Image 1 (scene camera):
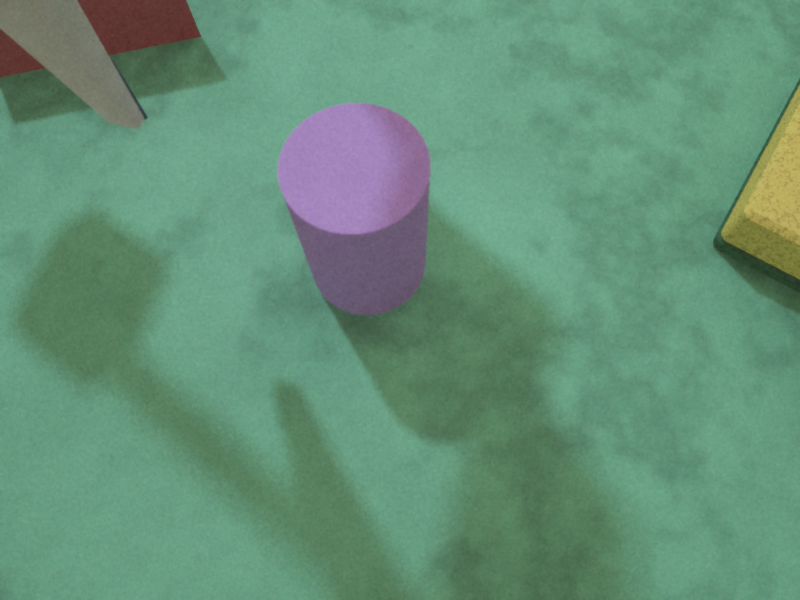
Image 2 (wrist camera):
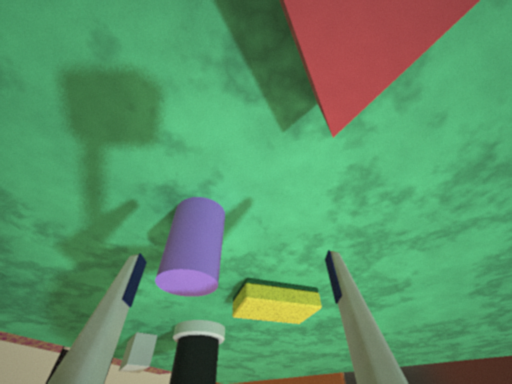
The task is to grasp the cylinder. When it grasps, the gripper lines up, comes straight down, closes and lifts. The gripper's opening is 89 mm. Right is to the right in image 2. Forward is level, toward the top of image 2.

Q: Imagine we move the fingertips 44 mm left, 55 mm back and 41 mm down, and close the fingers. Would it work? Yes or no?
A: Yes
